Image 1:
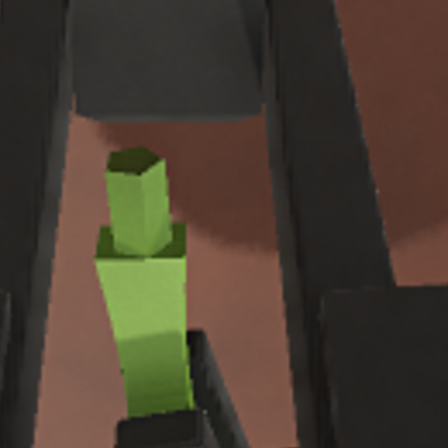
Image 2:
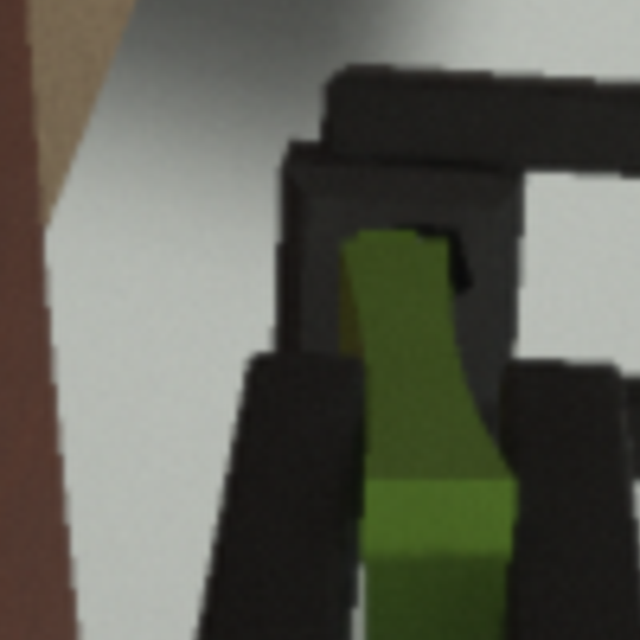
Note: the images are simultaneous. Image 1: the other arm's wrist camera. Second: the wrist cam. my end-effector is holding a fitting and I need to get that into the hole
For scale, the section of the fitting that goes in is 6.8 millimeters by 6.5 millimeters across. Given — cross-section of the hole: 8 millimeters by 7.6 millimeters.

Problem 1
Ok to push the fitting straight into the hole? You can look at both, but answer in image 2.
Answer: Not yet. Tilt the fitting's rear end 4° to the left and 5° toward the top of the picture, pivoting on its tip. Shift the fitting 2.8 mm to the right and 2.3 mm toward the bottom of the picture. Then slide it straight in.
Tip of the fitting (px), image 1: (132, 160)
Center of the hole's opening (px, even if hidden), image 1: (150, 93)
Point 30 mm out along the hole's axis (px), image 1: (152, 303)
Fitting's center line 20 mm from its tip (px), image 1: (148, 299)
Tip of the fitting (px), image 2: (385, 266)
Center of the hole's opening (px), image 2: (423, 267)
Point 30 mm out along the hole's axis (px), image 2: (423, 361)
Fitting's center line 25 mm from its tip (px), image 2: (404, 379)
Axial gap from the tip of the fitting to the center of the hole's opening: 10.7 mm
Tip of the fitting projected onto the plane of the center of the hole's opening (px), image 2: (388, 239)
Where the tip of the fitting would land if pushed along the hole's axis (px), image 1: (130, 79)
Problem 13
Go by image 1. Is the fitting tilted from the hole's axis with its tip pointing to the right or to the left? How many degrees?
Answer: 4° left
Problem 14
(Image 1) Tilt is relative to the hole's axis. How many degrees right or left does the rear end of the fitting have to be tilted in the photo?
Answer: 4° left.
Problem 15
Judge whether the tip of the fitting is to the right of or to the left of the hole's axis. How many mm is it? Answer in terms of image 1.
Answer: 2.0 mm left
